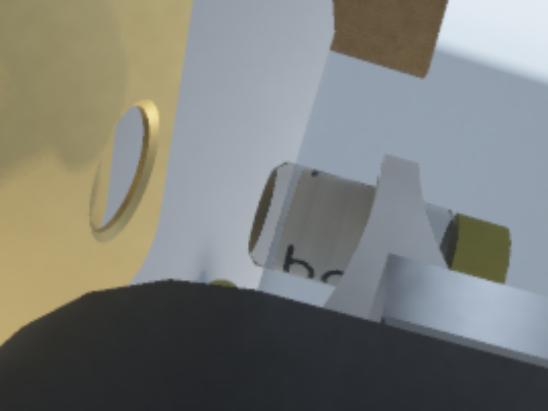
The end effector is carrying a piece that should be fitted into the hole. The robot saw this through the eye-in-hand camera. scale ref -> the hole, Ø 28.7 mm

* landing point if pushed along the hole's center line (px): (128, 172)
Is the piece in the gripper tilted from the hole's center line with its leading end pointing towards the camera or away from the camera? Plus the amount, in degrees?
0°
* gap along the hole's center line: 30.1 mm
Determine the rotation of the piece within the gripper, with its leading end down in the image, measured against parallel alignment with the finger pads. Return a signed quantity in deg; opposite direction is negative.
0
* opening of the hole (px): (127, 171)
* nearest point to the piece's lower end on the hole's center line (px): (262, 208)
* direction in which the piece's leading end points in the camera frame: [-0.96, -0.28, -0.09]
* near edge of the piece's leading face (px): (256, 208)
